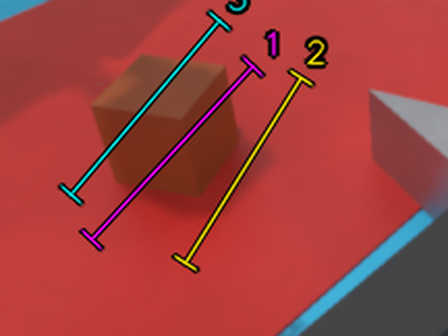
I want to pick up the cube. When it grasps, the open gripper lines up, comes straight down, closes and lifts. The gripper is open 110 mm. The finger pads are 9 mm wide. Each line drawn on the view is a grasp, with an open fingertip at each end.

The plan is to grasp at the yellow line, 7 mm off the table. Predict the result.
The fingers miss it, and close on air.
